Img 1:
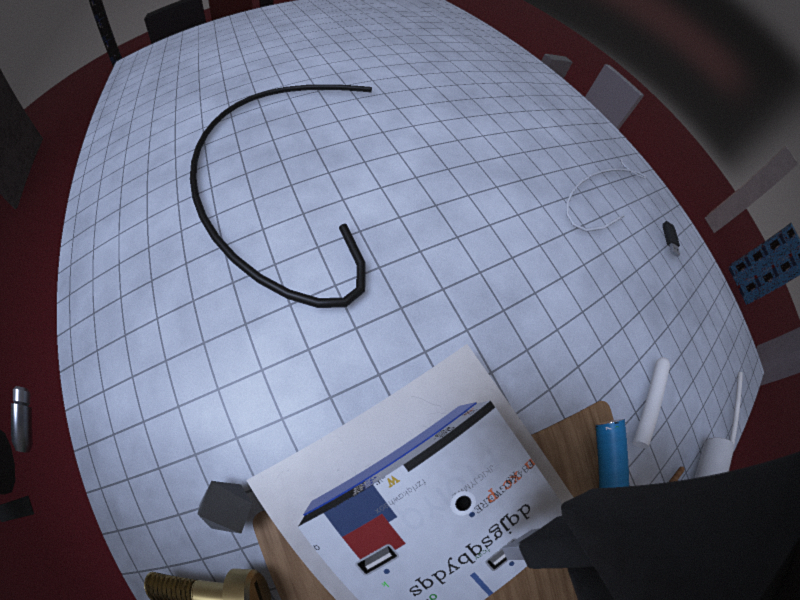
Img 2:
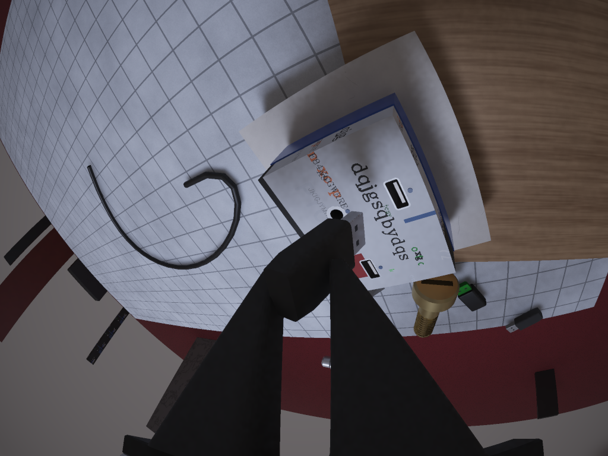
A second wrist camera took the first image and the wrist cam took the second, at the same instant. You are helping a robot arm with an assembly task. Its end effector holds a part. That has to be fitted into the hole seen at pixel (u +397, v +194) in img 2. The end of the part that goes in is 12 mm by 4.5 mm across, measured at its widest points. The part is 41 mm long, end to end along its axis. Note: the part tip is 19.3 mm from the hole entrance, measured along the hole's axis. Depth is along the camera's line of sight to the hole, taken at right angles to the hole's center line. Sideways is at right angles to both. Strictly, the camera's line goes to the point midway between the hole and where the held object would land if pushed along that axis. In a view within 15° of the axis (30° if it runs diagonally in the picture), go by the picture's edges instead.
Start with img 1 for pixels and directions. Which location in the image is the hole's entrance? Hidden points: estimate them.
(504, 554)
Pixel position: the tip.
(519, 544)
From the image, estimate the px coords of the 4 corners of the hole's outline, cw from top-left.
(486, 561), (514, 539), (521, 547), (493, 570)
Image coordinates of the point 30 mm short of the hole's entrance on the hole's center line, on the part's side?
(547, 586)
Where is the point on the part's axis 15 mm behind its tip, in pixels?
(552, 541)
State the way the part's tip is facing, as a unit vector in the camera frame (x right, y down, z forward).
[-0.28, 0.65, 0.71]
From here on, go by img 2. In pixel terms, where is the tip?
(358, 227)
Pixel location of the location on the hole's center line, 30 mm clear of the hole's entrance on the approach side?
(392, 247)
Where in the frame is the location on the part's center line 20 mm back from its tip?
(327, 255)
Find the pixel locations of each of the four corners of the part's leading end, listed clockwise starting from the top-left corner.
(351, 210), (363, 211), (365, 244), (354, 242)
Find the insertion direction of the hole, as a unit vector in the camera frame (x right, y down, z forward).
[0.31, -0.63, 0.71]
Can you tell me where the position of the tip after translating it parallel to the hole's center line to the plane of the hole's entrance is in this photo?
(366, 197)
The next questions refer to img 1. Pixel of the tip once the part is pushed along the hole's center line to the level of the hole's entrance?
(494, 528)
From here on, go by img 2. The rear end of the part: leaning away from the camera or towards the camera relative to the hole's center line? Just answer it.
towards
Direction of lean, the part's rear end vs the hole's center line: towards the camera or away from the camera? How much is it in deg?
9° towards
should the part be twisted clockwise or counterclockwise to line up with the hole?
counterclockwise
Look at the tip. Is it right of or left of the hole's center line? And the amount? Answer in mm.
11.9 mm left
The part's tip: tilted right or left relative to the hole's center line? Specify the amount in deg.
19° right
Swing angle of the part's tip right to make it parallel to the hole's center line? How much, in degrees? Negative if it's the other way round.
-19
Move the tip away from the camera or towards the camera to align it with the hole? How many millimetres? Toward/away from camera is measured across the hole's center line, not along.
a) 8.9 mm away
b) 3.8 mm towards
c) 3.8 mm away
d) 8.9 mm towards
b
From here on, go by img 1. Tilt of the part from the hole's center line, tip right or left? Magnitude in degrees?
20° left
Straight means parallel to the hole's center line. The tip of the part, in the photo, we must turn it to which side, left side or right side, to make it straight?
right
